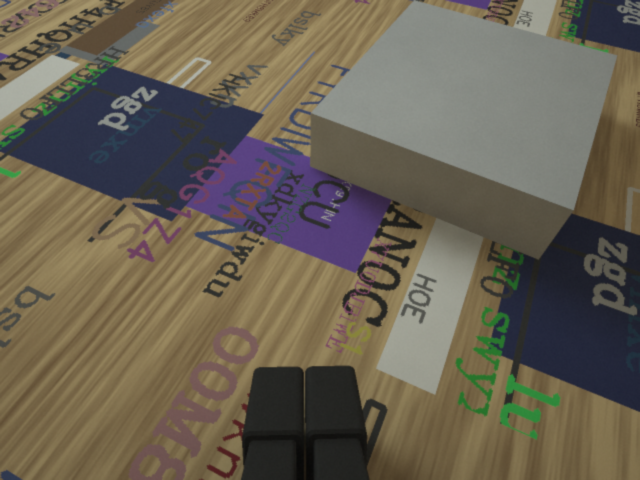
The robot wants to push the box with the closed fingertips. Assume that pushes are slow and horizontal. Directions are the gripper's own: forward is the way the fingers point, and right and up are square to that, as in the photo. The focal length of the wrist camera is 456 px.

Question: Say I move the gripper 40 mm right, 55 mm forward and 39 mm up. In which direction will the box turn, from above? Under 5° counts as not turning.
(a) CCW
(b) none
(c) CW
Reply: b
